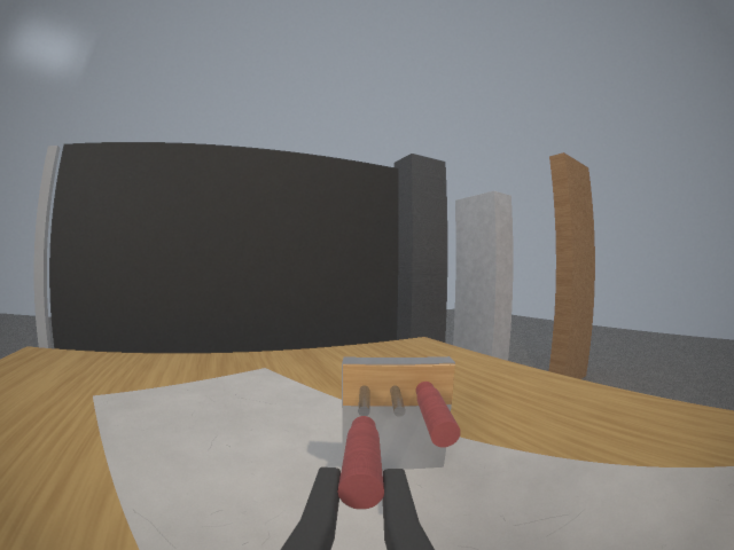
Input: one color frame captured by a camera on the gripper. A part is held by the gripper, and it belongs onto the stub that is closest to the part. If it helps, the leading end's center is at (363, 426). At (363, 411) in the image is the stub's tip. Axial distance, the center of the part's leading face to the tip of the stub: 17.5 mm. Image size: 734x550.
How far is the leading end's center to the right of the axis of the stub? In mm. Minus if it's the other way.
0.1

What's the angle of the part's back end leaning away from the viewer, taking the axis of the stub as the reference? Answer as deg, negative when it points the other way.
-7.0

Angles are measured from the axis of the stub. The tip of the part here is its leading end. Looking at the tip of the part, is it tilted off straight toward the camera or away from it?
Away
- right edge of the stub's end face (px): (369, 411)
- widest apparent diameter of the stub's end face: 12 px
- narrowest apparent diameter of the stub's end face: 10 px
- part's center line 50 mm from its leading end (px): (361, 478)
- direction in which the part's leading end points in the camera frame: [0.02, 0.13, 0.99]
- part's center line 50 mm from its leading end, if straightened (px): (361, 491)
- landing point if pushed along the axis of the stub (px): (364, 411)
